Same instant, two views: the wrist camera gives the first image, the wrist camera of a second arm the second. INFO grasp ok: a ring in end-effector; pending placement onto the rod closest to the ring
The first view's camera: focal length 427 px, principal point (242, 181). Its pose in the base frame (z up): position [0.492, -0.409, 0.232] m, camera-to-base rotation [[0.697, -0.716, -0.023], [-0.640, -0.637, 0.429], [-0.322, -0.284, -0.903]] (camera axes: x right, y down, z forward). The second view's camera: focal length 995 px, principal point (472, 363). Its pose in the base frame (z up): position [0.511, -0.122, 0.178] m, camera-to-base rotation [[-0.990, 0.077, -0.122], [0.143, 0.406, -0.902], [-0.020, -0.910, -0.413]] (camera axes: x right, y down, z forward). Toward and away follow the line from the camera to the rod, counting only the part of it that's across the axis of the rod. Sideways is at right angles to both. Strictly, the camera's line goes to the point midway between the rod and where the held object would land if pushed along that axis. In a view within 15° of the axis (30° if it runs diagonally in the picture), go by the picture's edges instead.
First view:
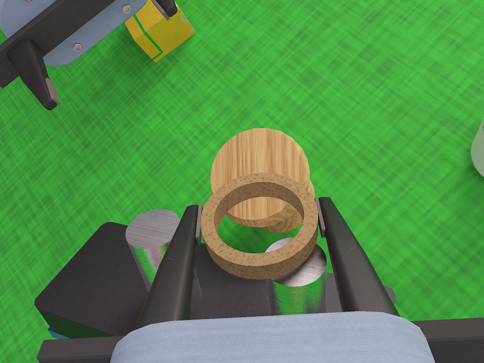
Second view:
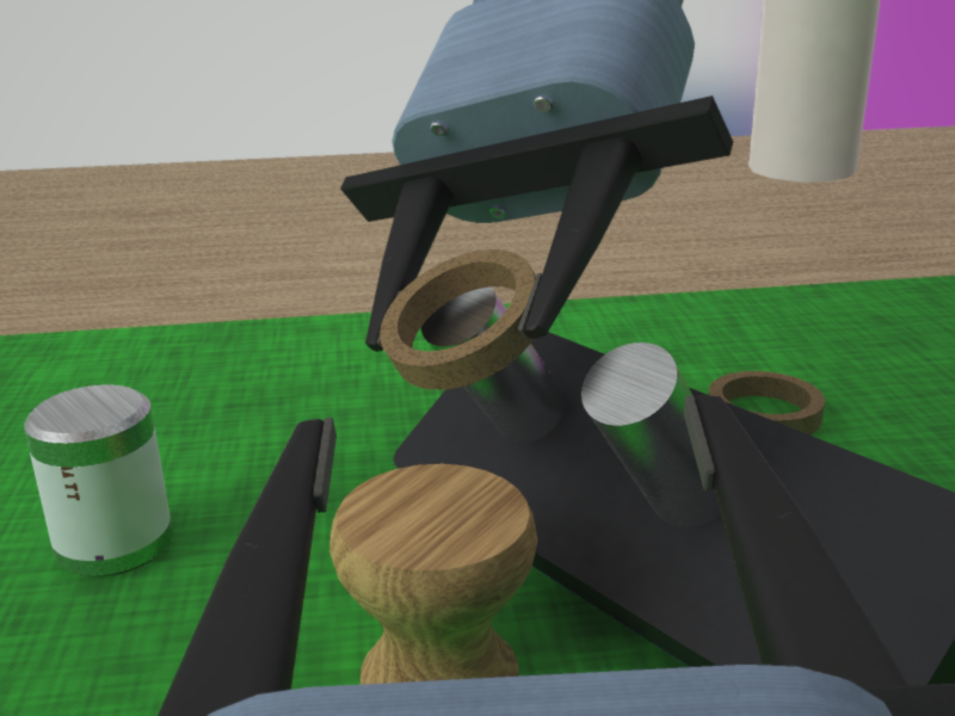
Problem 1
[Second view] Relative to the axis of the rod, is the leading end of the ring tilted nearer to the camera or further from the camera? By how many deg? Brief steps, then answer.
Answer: If it were straight, the ring would be seen about 49° from end-on
It's seen about 55° from end-on
Its back end leans 55 - 49 = 6° further from the camera, so its leading end points nearer to the camera
=> nearer, 6°

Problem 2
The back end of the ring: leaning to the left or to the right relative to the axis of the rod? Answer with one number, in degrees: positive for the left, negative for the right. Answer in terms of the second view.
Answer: -6

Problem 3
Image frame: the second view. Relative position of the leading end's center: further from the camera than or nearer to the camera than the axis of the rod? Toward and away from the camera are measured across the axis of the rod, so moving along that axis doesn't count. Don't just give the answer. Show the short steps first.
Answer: The second view: leading end at (469, 329), rod at (457, 312)
The first view: leading end at (260, 229), rod at (294, 260)
Let g be the gap along the axis, d the offset away from the second view's camera, and s the offset to the right in the second view
s ≈ -0.3 mm
In the second view it looks -5.3 mm out along the axis: 0.77 g + 0.64 d = -5.3
In the first view it looks 12.0 mm out along the axis: 0.65 g - 0.5 d - 0.57 s = 12.0
Solving: g = 6.1 mm, d = -15.7 mm
=> nearer
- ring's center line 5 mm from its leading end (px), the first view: (259, 221)
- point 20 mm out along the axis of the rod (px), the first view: (291, 220)
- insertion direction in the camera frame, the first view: [0.12, 0.78, 0.62]
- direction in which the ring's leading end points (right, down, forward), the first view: [0.13, 0.68, 0.72]
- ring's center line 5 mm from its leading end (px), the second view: (461, 315)
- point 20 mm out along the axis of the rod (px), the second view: (422, 264)
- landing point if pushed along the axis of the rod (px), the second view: (480, 343)
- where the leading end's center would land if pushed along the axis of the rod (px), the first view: (262, 240)
